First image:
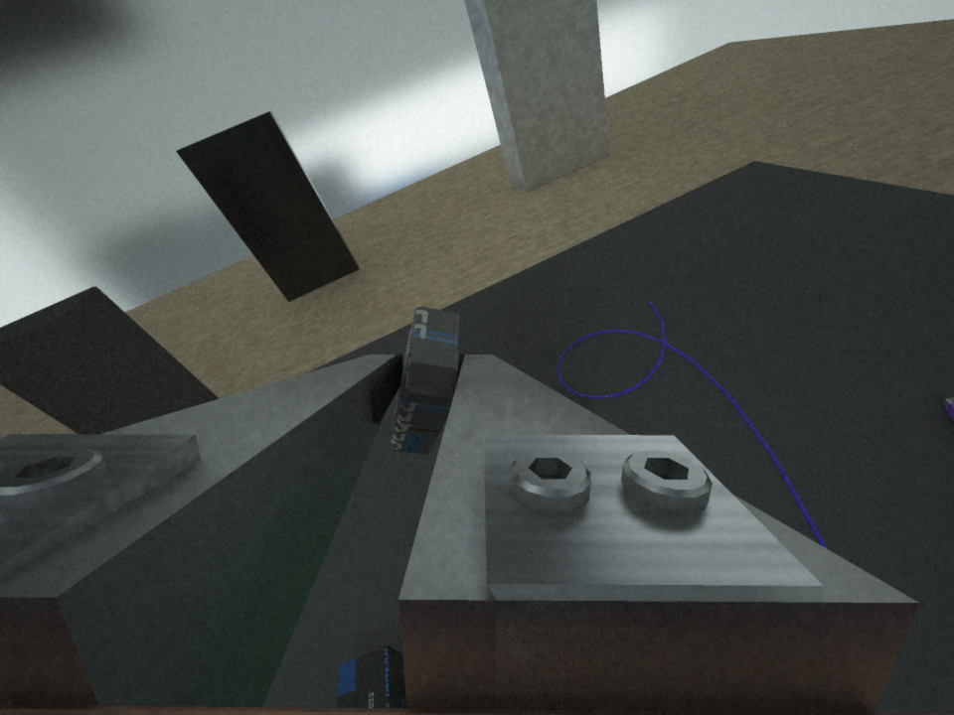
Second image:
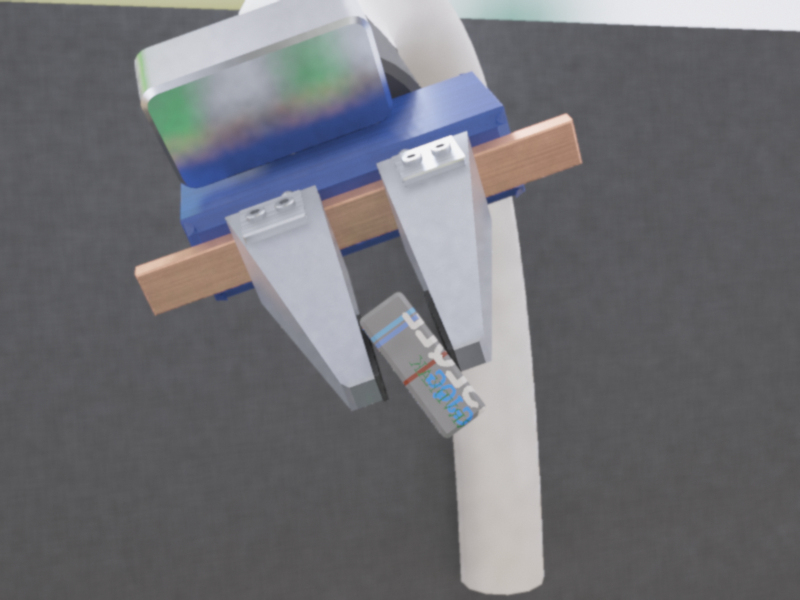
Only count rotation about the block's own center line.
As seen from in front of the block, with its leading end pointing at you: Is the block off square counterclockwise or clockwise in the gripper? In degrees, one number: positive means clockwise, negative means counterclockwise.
-17
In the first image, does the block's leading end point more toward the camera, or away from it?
away
